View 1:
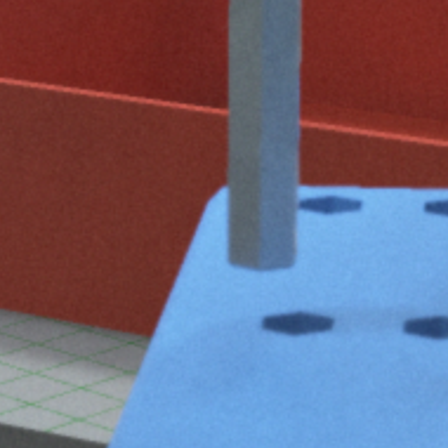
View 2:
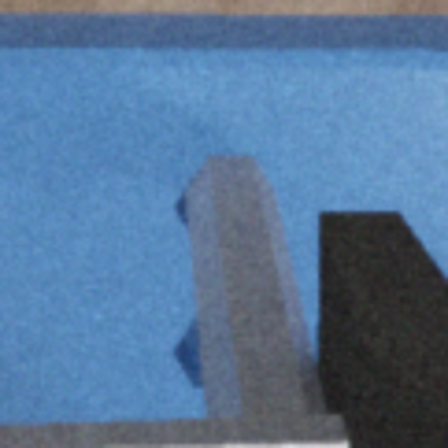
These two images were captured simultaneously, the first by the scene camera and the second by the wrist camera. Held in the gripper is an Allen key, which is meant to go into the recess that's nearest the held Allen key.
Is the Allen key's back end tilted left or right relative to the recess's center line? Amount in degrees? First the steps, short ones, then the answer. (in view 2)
Tip at [229, 190]
50 mm back along its center line: [266, 409]
If it were straight, that would be at [267, 405]
The difference has a component of 1.9 px left
At about 14.07 px/mm, that's 1.9 / 14.07 = 0.1 mm
Its back end leans asin(0.1 / 50) = 0° that way
Final answer: 0°
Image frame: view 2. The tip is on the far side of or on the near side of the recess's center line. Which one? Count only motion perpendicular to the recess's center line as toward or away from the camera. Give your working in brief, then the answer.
View 2: tip at [229, 190], recess at [219, 207]
View 1: tip at [262, 262], recess at [297, 323]
Let g be the gap along the axis, d the offset away from view 2's camera, and s the offset to the right in view 2
s ≈ 1.3 mm
In view 2 it looks -1.5 mm out along the axis: 0.32 g + 0.95 d - 0.01 s = -1.5
In view 1 it looks 6.8 mm out along the axis: 0.95 g + 0.03 d + 0.3 s = 6.8
Solving: g = 6.9 mm, d = -3.9 mm
Final answer: near side
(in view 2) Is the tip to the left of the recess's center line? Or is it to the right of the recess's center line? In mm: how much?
1.3 mm right
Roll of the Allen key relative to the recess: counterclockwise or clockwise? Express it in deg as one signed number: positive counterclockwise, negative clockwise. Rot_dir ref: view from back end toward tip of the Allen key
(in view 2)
1
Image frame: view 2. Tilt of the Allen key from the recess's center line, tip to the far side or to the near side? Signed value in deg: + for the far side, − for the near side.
0
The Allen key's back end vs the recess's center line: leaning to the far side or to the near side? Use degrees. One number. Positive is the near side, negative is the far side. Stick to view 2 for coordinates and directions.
0
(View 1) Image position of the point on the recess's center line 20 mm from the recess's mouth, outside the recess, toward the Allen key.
[298, 149]
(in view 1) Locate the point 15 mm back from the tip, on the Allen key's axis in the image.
[263, 130]
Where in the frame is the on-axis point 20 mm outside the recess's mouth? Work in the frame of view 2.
[230, 276]
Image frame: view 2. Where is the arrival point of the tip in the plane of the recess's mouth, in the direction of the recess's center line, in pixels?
[226, 169]
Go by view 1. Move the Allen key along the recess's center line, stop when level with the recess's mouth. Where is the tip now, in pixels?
[262, 321]
